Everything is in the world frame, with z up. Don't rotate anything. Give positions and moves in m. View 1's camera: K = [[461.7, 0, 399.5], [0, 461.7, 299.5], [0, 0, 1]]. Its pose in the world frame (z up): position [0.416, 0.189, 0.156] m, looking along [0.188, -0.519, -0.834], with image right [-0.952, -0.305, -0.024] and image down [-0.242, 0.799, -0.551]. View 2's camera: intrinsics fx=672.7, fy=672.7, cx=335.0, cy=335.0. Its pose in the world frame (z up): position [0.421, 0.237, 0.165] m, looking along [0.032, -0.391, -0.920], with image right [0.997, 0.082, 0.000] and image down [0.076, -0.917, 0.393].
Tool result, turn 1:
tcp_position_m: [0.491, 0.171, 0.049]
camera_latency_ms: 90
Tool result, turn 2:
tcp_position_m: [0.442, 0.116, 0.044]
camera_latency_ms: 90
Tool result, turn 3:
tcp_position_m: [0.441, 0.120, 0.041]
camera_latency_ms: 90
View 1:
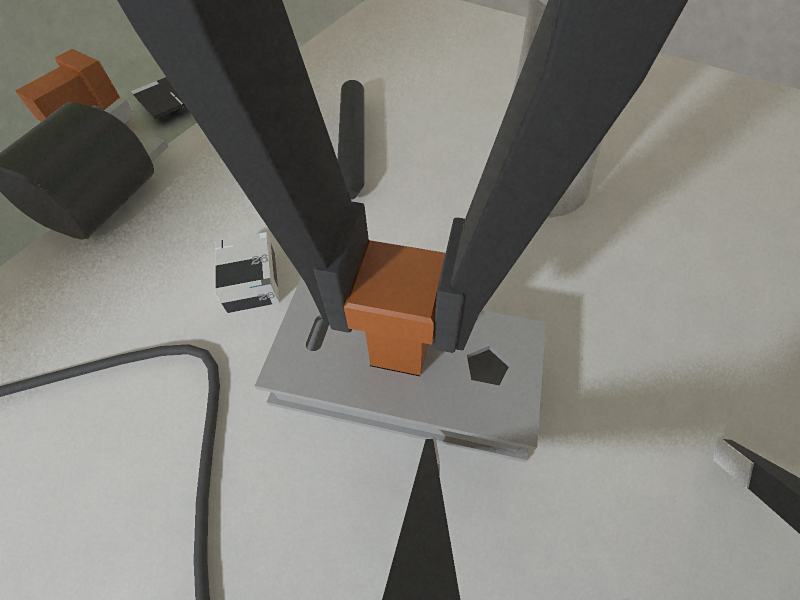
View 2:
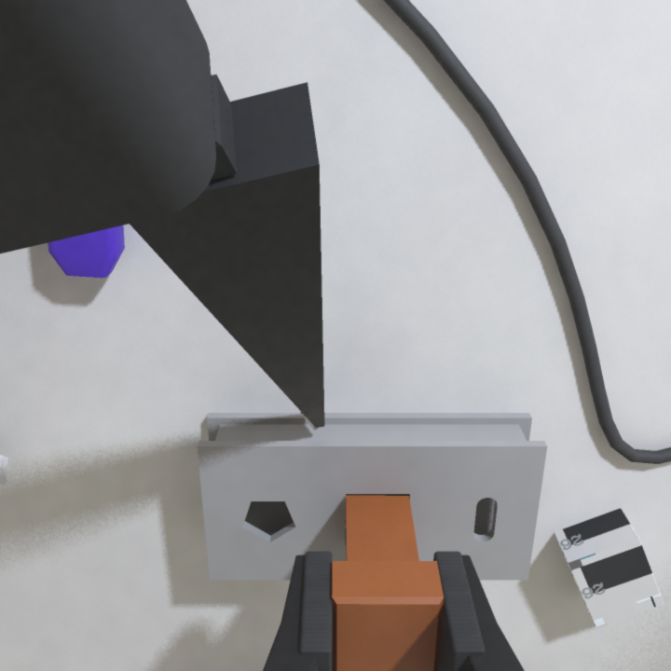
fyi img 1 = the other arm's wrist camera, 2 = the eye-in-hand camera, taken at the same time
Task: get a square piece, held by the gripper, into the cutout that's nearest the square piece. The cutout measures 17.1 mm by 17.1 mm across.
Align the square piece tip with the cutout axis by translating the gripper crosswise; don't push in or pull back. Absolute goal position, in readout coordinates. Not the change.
[0.441, 0.120, 0.041]
